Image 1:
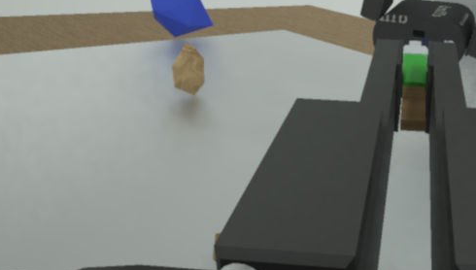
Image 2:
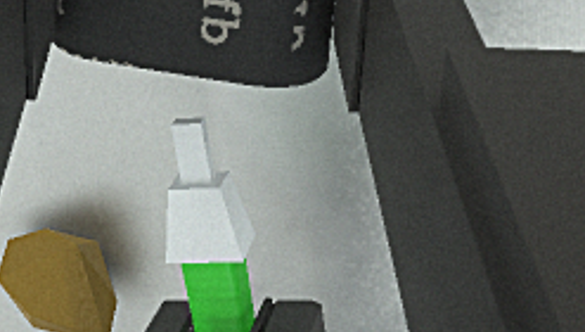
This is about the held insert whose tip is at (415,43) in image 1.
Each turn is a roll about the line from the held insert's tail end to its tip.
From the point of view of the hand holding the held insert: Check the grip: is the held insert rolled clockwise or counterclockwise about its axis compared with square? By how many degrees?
0°
